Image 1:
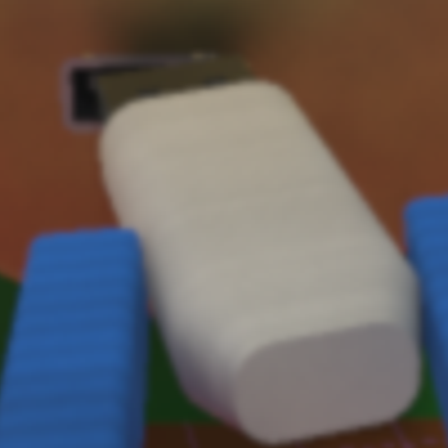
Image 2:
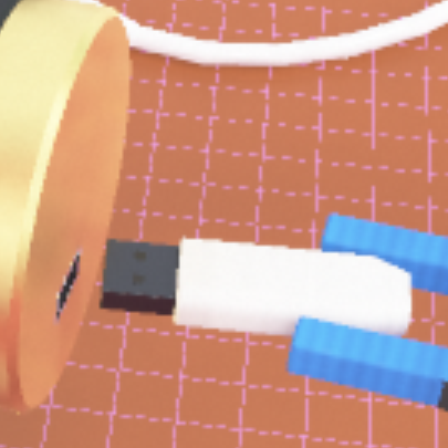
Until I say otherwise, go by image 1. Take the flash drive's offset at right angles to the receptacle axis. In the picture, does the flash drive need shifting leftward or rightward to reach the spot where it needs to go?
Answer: It needs shifting leftward.
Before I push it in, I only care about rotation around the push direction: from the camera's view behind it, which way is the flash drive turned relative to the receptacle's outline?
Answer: Counterclockwise
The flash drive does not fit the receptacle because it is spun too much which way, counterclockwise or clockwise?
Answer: counterclockwise
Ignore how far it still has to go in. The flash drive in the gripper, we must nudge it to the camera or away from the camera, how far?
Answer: Away from the camera, 2 mm.
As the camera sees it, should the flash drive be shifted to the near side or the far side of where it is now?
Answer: the far side
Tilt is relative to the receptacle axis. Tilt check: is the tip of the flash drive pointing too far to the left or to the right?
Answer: left
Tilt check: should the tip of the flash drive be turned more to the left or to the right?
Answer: right
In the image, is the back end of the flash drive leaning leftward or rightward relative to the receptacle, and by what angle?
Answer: Rightward, 11°
